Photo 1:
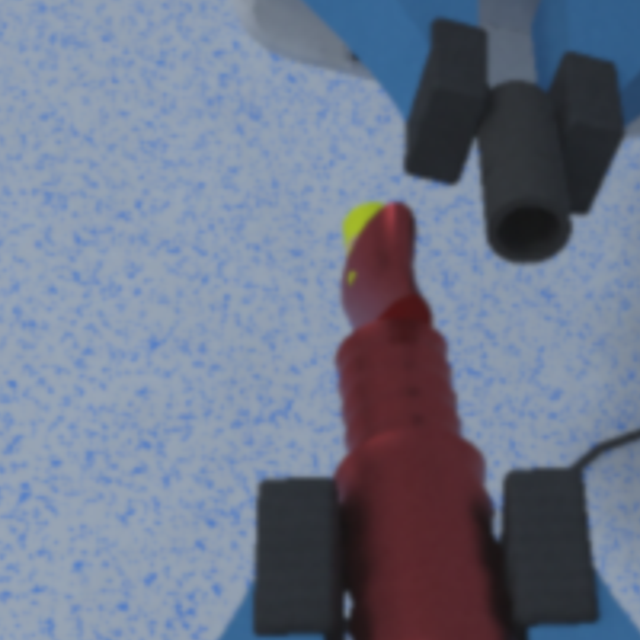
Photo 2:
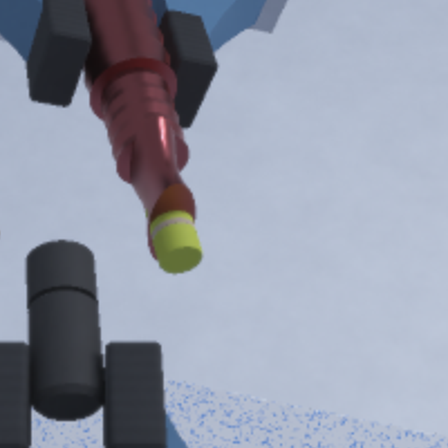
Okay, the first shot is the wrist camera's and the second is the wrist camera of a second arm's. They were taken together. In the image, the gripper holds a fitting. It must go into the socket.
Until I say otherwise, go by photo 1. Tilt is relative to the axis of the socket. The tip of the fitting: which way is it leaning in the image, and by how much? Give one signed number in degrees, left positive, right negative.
5°

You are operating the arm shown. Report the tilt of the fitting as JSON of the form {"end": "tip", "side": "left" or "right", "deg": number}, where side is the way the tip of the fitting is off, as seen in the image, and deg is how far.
{"end": "tip", "side": "left", "deg": 5}

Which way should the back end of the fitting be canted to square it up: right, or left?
It should be canted left.

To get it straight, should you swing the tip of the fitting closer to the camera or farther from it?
farther

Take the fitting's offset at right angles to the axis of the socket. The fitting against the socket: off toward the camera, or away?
toward the camera

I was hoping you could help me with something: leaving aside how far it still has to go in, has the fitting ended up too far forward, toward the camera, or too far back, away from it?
forward

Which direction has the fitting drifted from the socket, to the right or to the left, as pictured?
It has drifted to the left.

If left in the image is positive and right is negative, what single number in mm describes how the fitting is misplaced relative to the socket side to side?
+18 mm

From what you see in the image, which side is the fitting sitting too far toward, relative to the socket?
The left
